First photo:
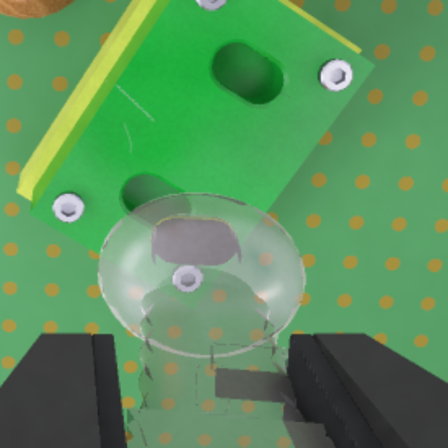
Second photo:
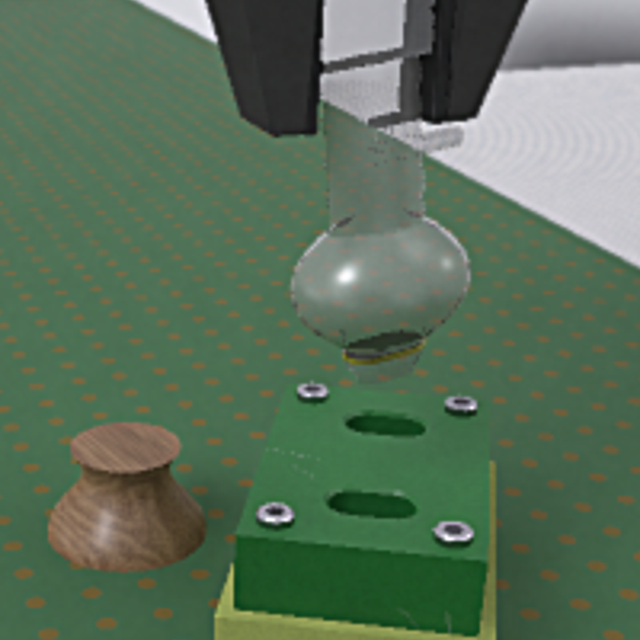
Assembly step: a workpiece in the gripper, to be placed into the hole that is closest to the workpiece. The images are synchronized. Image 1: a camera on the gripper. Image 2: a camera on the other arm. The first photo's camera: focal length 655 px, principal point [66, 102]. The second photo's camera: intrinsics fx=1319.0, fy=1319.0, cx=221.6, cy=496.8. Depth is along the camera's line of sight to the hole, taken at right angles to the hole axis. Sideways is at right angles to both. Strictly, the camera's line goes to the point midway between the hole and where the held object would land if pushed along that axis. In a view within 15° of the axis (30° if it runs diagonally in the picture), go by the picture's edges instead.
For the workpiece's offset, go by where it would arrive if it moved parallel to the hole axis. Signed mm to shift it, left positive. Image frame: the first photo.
4.0 mm
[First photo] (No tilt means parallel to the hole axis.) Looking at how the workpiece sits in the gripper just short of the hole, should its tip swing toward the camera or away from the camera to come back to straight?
Its tip should swing 3.3° toward the camera.
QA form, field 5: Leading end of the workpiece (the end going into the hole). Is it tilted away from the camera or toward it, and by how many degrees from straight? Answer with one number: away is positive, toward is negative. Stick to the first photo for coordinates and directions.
3.3°
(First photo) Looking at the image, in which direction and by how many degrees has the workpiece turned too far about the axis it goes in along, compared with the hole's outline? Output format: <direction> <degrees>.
counterclockwise 32.2
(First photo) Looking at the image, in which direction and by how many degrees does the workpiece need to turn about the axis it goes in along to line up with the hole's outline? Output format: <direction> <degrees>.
clockwise 32.2
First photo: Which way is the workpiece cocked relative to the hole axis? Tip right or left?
Right
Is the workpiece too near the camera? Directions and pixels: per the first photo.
Yes
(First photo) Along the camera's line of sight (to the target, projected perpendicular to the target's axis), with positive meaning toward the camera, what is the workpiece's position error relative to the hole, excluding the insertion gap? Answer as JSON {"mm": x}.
{"mm": 2.6}
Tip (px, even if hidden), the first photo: [192, 229]
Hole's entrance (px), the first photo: [157, 204]
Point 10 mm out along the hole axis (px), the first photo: [165, 225]
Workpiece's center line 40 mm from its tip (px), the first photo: [216, 384]
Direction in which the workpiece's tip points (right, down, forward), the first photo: [0.12, -0.21, 0.97]
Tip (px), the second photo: [384, 373]
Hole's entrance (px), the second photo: [372, 501]
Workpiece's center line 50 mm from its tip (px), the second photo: [369, 49]
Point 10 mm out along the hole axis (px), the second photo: [376, 446]
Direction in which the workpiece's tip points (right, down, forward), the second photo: [0.10, 0.85, 0.51]
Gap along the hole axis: 2.06 cm
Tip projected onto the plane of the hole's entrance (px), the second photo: [375, 488]
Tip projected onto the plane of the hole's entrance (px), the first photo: [172, 185]
